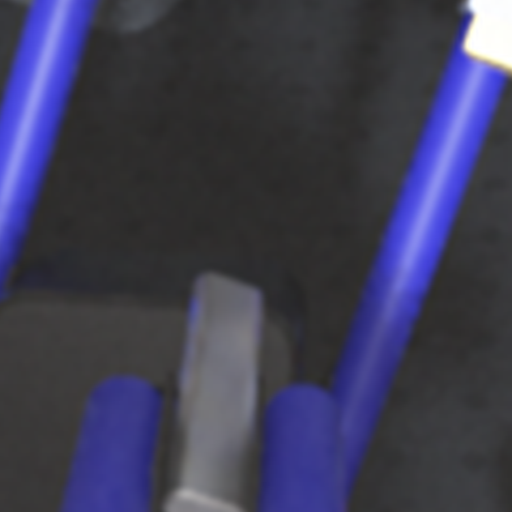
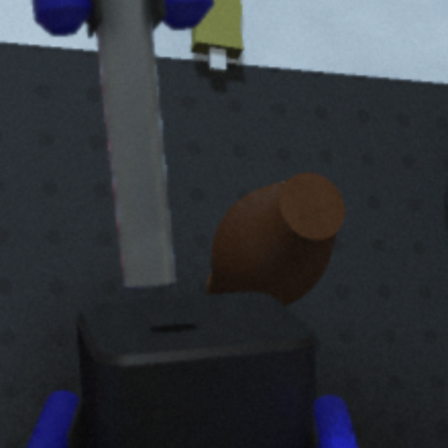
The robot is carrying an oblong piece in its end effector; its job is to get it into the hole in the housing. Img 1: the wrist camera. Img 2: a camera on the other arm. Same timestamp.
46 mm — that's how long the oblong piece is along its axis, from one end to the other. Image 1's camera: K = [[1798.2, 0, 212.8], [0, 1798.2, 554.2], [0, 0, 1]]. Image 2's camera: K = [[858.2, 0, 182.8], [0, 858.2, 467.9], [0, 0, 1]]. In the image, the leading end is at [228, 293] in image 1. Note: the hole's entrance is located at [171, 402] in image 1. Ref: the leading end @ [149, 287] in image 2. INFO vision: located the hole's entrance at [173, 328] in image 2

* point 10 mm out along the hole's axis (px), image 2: [172, 264]

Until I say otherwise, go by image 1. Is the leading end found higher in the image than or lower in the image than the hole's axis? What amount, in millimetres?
14 mm higher

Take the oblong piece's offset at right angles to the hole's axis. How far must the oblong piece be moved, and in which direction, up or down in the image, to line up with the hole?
14 mm down
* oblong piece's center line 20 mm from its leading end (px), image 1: [219, 378]
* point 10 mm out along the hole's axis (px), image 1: [162, 426]
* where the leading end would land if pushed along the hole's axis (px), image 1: [234, 274]

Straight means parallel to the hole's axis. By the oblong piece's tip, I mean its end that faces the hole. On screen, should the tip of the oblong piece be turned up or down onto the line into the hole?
down

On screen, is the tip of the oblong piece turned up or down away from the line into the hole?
up

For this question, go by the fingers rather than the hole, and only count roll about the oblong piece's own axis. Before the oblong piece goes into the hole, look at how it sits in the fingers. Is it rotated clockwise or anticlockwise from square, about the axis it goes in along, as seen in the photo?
It's rotated clockwise from square.

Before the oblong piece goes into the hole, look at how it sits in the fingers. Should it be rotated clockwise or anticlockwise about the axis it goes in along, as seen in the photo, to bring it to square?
It should be rotated anticlockwise.
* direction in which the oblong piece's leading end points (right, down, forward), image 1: [0.05, -0.51, 0.86]
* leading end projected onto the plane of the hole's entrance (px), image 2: [152, 364]
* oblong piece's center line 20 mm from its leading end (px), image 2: [133, 127]

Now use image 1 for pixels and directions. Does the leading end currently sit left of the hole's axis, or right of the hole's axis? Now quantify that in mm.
7 mm right

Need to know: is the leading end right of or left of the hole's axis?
right

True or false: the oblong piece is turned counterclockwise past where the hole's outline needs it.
False

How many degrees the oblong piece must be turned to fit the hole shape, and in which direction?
18° counterclockwise

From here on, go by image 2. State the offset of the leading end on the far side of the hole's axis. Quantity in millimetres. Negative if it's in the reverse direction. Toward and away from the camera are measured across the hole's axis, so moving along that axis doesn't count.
-16
